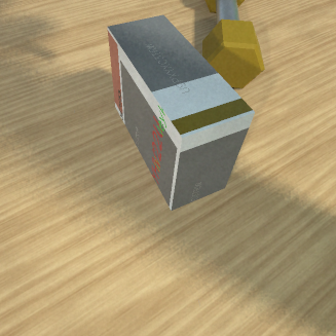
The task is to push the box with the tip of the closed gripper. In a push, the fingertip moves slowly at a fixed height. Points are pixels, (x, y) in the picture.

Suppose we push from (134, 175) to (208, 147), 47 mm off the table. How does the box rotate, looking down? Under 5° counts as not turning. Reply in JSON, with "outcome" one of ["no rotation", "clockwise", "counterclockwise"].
{"outcome": "counterclockwise"}
